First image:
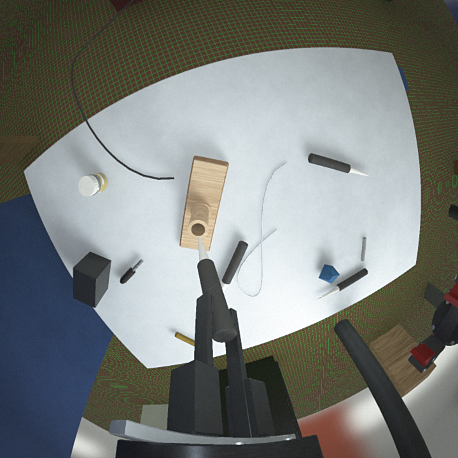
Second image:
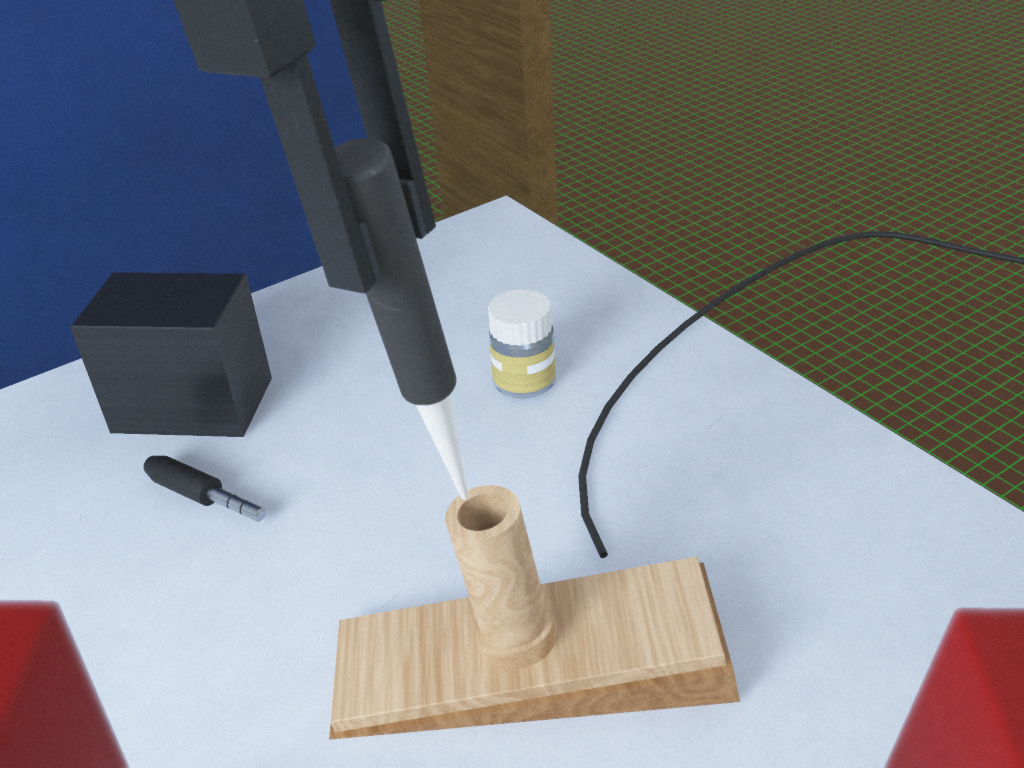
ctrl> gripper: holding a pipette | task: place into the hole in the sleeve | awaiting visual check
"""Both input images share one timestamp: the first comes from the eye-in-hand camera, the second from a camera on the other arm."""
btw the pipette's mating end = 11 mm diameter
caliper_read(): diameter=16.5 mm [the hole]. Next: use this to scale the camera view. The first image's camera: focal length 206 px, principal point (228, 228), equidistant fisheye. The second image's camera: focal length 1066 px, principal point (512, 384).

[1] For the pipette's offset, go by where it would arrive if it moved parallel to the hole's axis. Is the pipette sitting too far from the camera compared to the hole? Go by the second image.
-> No
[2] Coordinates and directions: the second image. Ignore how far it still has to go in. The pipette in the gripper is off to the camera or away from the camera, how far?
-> To the camera, 1.3 mm.
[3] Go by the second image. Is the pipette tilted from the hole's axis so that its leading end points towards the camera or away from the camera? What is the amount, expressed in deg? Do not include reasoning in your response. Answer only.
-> away, 10°
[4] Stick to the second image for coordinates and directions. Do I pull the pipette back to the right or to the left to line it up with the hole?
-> right
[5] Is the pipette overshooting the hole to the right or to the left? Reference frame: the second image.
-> left
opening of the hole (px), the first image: (198, 229)
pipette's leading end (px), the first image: (198, 236)
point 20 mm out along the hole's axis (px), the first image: (196, 238)
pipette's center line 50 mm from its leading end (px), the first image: (205, 263)
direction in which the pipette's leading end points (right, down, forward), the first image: [-0.24, -0.45, 0.86]
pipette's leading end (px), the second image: (464, 496)
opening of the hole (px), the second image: (482, 512)
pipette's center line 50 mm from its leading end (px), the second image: (431, 392)
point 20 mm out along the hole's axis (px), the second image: (469, 466)
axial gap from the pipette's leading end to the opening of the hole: 9.6 mm
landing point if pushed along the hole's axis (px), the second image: (471, 518)
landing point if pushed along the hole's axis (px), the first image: (199, 232)
